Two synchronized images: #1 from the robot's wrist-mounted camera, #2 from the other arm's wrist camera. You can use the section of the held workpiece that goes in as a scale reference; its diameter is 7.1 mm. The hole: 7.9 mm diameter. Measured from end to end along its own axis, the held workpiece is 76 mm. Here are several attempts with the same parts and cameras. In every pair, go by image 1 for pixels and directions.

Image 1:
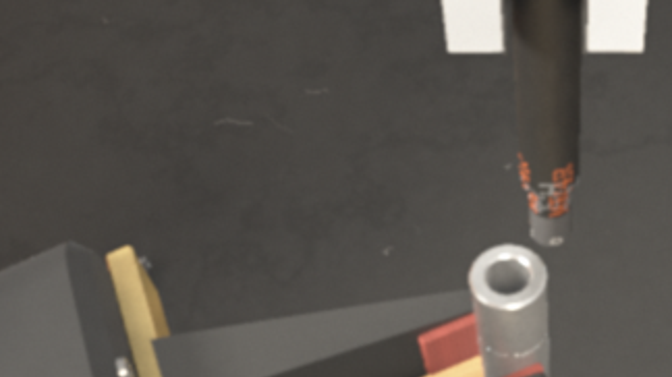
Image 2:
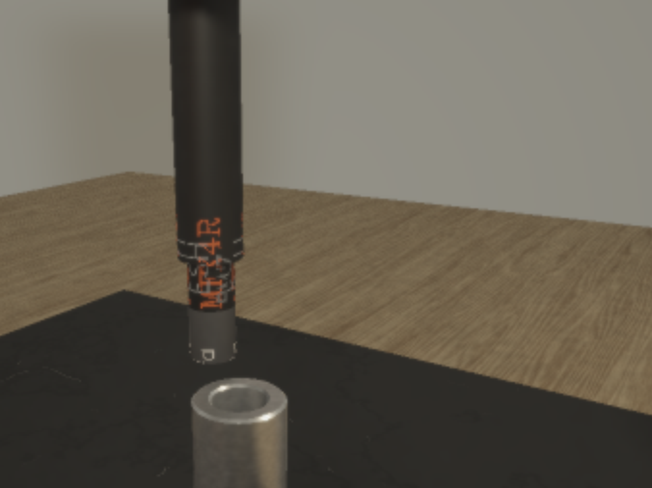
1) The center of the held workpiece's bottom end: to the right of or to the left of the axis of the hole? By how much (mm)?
7.9 mm right
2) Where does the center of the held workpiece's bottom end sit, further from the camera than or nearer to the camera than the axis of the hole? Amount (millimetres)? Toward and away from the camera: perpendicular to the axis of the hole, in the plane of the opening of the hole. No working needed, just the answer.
7.5 mm further
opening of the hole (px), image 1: (507, 275)

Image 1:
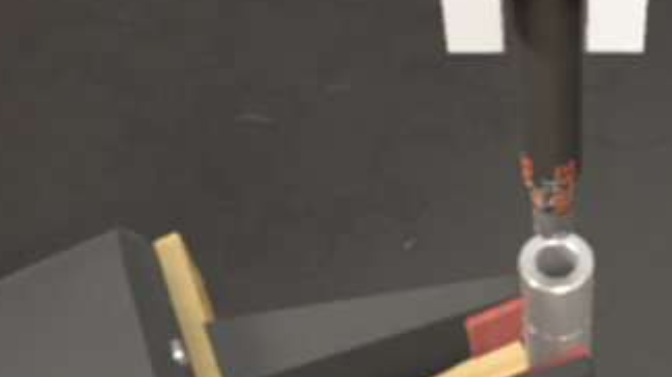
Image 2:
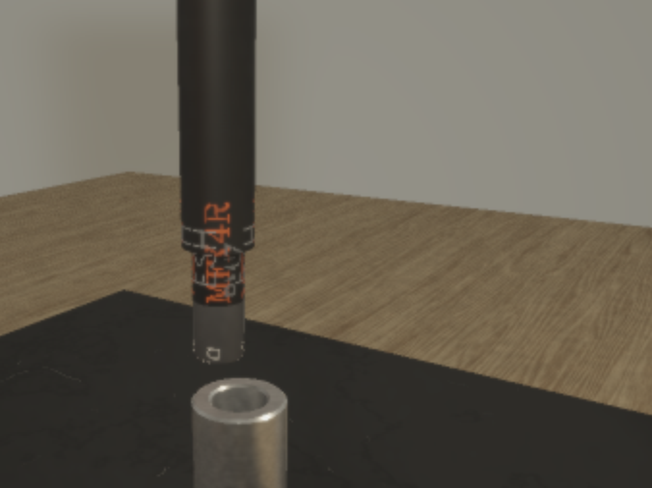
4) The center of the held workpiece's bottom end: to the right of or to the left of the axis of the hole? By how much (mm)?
0.3 mm left
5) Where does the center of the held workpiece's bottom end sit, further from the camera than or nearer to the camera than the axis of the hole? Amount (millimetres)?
2.8 mm further
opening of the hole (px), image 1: (556, 259)
